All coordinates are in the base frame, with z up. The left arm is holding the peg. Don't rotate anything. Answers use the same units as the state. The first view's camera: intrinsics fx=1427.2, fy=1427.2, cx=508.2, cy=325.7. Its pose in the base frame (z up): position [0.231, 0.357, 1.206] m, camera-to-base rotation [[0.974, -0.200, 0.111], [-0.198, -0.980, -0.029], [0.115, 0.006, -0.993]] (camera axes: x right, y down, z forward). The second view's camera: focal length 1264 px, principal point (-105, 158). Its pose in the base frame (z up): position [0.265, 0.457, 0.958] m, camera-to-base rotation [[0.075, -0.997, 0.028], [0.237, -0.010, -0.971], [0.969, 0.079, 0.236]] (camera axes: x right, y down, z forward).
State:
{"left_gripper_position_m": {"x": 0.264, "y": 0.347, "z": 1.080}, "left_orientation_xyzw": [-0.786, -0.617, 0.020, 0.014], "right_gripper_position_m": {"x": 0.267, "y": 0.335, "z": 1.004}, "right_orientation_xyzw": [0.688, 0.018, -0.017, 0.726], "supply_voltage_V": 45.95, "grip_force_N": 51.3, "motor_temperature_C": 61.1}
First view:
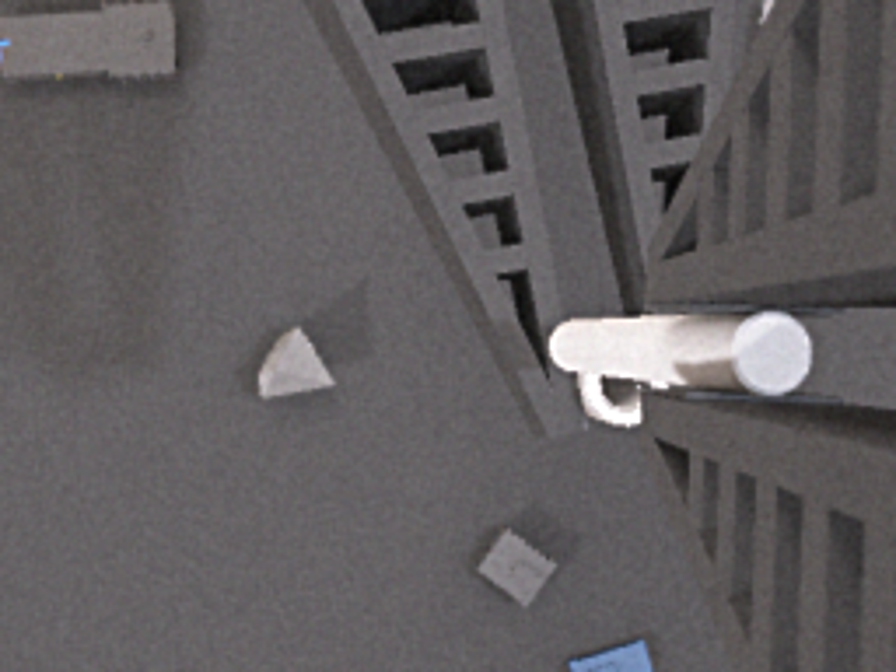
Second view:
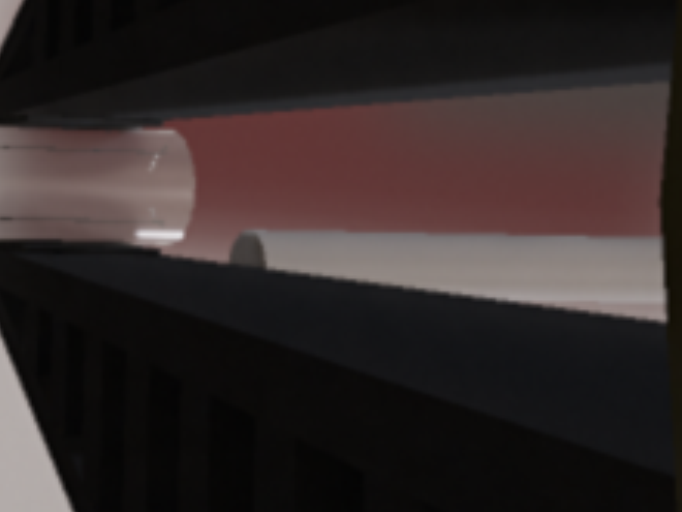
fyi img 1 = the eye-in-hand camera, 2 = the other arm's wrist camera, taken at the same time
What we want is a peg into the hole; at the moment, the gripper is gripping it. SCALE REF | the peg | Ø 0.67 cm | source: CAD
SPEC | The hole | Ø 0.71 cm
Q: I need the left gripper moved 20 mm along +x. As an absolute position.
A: {"x": 0.284, "y": 0.347, "z": 1.080}

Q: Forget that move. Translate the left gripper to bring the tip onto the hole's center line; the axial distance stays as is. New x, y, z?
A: {"x": 0.271, "y": 0.340, "z": 1.080}
